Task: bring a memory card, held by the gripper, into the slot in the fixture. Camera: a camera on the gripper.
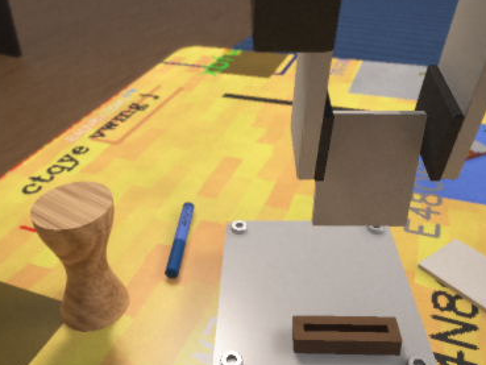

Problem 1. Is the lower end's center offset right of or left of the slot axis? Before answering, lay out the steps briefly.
Lower end at (358, 224), slot at (345, 328)
Gap along the axis ≈ 38.7 mm
Pushed straight in, it lands at (348, 328)
Its miss has a component of 3.1 px right
Scale that way ≈ 3.52 px/mm
Offset = 3.1 / 3.52 = 0.9 mm
Answer: Right
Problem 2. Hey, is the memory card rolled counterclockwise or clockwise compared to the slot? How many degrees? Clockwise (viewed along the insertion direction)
3° counterclockwise
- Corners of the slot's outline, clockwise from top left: (303, 323), (387, 325), (389, 332), (304, 331)
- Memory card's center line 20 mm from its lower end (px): (367, 157)
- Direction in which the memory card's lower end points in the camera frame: [0.01, 0.89, 0.45]
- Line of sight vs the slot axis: 42°
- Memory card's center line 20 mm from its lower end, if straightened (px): (364, 158)
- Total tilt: 3°
